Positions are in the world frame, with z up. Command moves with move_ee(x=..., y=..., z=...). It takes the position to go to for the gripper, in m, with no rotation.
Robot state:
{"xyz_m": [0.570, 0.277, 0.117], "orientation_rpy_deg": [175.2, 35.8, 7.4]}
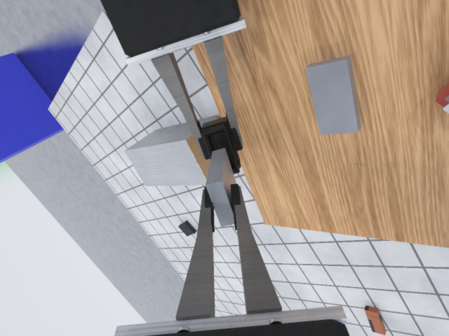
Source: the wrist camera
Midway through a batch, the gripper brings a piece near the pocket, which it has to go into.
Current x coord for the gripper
0.570 m
